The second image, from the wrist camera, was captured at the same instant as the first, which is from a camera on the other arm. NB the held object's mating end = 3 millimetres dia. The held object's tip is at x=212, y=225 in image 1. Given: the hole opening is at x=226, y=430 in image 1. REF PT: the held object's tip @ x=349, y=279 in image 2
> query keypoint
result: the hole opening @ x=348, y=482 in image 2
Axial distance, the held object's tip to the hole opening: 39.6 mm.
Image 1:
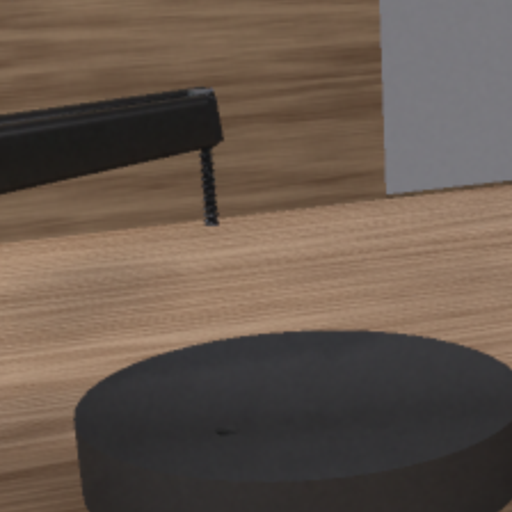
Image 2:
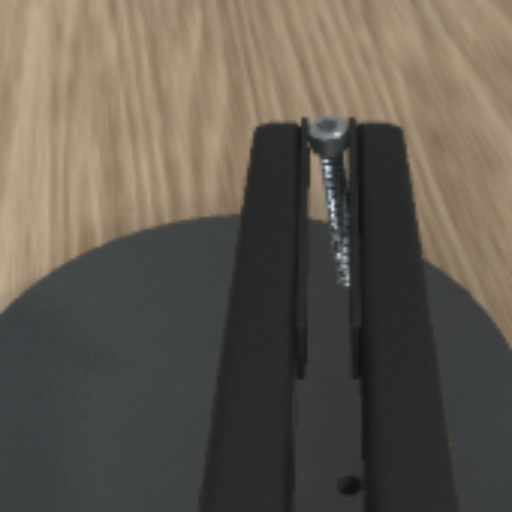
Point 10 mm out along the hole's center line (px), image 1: x=222, y=381
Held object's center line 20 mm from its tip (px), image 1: x=202, y=113
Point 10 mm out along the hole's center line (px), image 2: x=349, y=436
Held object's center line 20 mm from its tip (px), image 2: x=331, y=154
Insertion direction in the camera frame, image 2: [0.00, 0.83, 0.56]
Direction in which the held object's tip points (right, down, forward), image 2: [0.11, 0.82, 0.56]
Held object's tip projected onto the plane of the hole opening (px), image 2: x=345, y=481
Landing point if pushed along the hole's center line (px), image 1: x=227, y=429

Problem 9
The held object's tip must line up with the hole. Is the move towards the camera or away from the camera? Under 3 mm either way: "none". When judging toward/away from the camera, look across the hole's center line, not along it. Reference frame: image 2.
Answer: none

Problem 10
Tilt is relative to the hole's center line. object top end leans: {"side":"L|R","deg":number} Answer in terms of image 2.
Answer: {"side":"L","deg":7}

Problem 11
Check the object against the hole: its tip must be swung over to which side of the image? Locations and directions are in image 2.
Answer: Left
